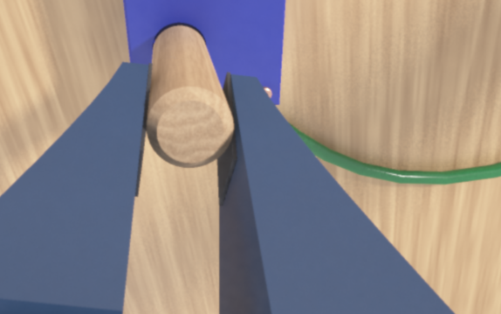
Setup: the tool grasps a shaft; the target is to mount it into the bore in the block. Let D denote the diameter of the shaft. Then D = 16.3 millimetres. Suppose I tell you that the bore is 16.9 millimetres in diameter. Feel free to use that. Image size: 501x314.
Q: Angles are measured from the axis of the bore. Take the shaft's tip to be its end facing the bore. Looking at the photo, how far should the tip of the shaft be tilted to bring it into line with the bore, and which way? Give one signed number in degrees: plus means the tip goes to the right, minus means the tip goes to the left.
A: 2°
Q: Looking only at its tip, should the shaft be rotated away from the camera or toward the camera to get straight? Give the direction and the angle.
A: Toward the camera, 15°
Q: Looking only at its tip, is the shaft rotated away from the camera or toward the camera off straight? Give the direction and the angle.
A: Away from the camera, 15°
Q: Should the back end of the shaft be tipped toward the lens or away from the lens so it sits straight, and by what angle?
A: Away from the lens, 15°
